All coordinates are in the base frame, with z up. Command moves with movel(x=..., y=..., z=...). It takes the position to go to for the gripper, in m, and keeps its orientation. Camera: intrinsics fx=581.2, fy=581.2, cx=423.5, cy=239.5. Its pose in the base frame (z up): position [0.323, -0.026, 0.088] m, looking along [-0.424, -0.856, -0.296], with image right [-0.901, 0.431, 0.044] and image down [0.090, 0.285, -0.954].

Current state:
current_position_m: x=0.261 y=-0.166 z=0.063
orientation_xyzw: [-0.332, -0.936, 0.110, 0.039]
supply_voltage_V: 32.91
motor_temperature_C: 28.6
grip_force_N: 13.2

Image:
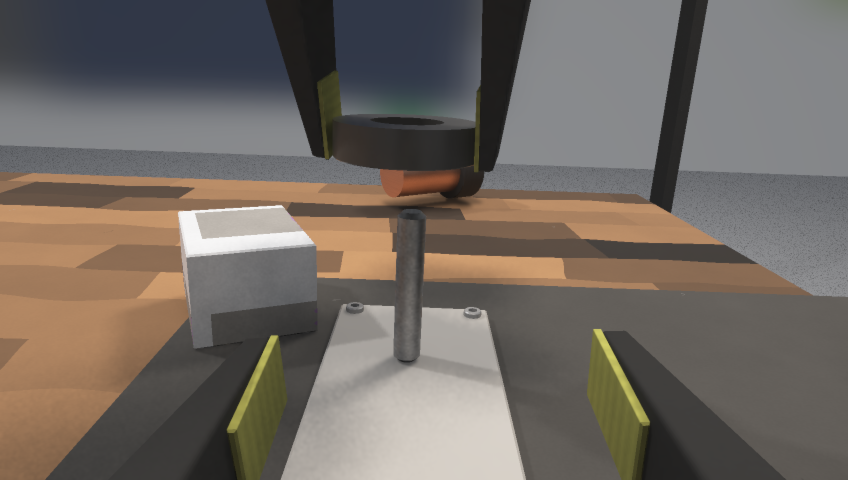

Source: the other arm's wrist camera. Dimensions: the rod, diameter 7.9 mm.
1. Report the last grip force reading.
13.2 N
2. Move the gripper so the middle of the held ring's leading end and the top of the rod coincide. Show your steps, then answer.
Now at x=0.261 y=-0.166 z=0.063
Move by x=-0.002 y=0.001 z=-0.015
x: 0.261 - 0.002 = 0.259
y: -0.166 + 0.001 = -0.165
z: 0.063 - 0.015 = 0.048
So: movel(x=0.259, y=-0.165, z=0.048)
